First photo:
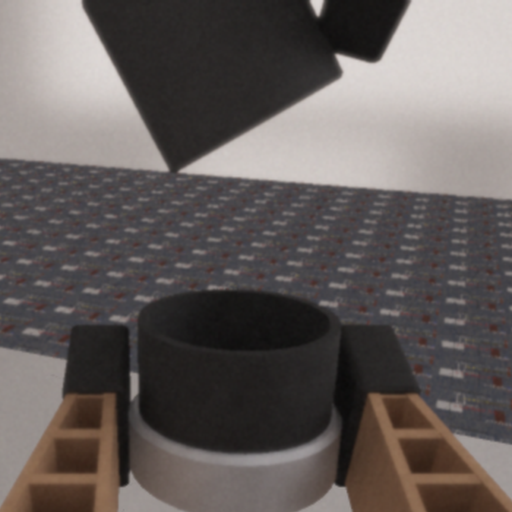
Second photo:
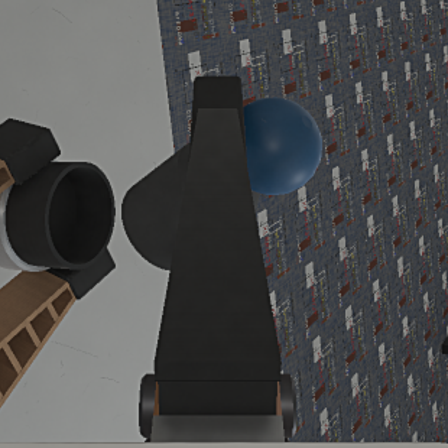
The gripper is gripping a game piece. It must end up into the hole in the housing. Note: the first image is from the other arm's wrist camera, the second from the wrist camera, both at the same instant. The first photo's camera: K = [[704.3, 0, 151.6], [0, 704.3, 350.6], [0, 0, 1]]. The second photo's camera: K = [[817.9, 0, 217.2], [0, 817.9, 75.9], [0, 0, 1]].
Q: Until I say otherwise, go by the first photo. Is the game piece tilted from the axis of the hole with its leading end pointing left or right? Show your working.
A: Leading end at (255, 127)
10 mm back along its center line: (218, 53)
If it were straight, that would be at (260, 41)
The difference has a component of 41.0 px left
At about 8.21 px/mm, that's 41.0 / 8.21 = 5.0 mm
Its tail end leans asin(5.0 / 10) = 30° that way, so its leading end points right
Final answer: Right
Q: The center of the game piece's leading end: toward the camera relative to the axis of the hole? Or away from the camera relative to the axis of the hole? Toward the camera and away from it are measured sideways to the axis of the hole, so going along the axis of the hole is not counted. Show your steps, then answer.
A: The first photo: leading end at (255, 127), hole at (237, 317)
The second photo: leading end at (159, 225), hole at (82, 215)
Let g be the gap along the axis, d the offset away from the first photo's camera, and s the offset to the right in the first photo
s ≈ 1.1 mm
In the first photo it looks 24.2 mm out along the axis: 0.95 g + 0.32 d = 24.2
In the second photo it looks 1.8 mm across the axis (down is positive): -0.56 d + 0.83 s = 1.8
Solving: g = 26.0 mm, d = -1.6 mm
Final answer: Toward
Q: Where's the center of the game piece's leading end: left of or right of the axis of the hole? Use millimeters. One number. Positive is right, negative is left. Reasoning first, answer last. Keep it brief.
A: Leading end at (255, 127), hole at (237, 317)
Gap along the axis ≈ 26.1 mm
Pushed straight in, it lands at (245, 321)
Its miss has a component of 7.7 px right
Scale that way ≈ 7.12 px/mm
Offset = 7.7 / 7.12 = 1.1 mm
Final answer: 1.1
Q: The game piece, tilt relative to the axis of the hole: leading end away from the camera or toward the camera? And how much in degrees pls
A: Toward, 4°
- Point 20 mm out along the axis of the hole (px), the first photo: (244, 174)
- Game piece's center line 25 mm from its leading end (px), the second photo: (224, 180)
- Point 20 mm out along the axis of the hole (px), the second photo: (142, 217)
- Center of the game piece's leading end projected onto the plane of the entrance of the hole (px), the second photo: (79, 221)
